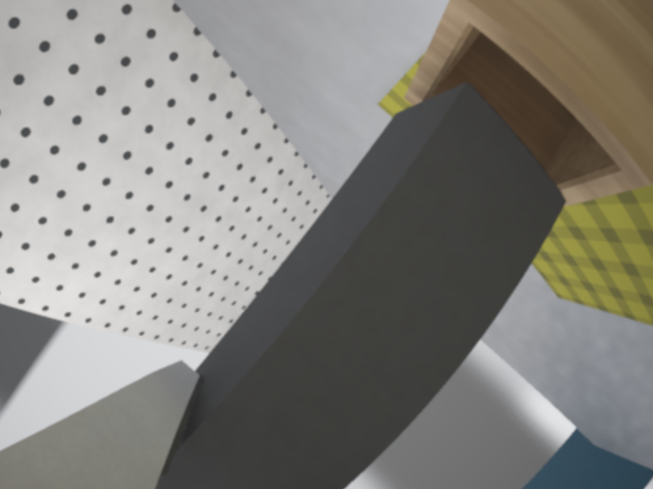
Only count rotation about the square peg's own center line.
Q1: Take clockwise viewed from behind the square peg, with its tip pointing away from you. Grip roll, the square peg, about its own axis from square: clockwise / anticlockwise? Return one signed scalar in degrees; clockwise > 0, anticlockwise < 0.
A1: +6
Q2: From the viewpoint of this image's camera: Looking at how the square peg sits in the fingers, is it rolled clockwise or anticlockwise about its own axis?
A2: Clockwise
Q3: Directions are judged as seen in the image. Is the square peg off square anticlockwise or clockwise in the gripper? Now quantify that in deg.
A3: 6° clockwise
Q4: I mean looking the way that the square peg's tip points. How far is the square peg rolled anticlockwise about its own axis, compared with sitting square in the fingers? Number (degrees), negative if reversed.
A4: -6
